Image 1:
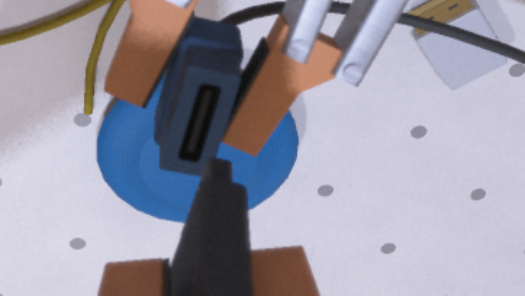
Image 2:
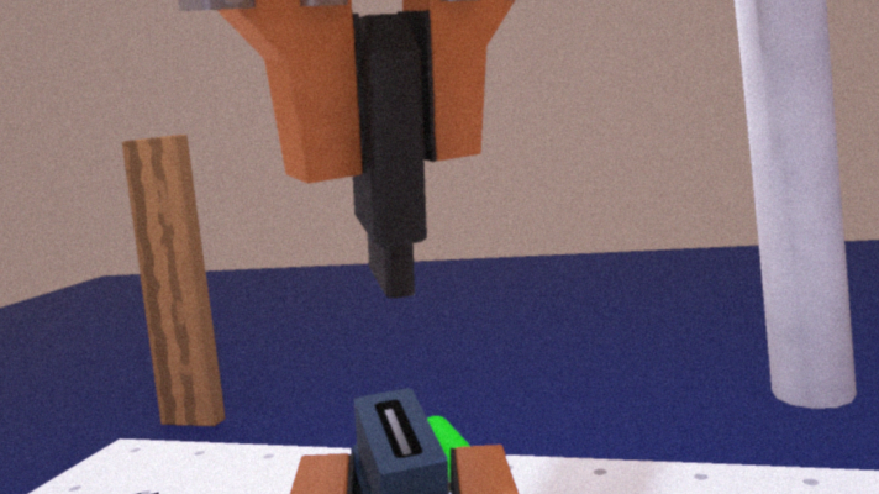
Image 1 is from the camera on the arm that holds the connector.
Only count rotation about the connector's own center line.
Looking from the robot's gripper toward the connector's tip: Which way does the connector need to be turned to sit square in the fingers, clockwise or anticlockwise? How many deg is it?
anticlockwise, 19°
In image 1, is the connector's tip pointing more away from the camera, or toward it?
away
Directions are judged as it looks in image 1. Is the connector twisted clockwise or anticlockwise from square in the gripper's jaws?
clockwise
